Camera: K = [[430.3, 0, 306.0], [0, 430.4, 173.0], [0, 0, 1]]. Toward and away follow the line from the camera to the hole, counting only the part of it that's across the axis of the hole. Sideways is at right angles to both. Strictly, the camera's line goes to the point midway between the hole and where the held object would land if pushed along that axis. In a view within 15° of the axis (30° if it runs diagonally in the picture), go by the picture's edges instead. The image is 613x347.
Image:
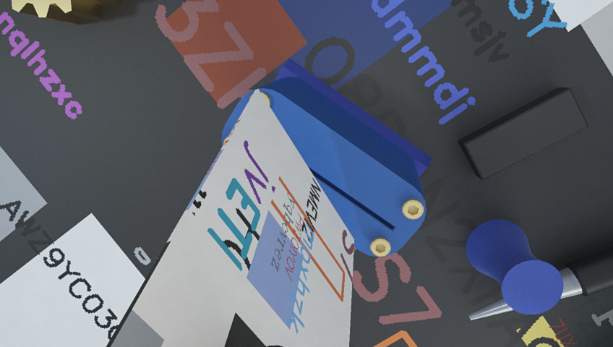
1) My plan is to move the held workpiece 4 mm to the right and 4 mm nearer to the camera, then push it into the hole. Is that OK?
Not yet. That move goes the wrong way. Swing the held workpiece's back end 8 degrees to the left and 13 degrees nearer to the camera, pivoting on its leading end. Roll it 29 degrees anticlockwise, as seen from its back end. Shift the held workpiece 4 mm to the right and 4 mm further from the camera. Then slide it straight in.
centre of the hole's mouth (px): (320, 178)
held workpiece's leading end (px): (309, 171)
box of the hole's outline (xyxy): [248, 127, 392, 228]
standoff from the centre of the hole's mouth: 11 mm
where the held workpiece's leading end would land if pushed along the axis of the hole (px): (315, 160)
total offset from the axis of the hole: 6 mm
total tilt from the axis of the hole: 16 degrees
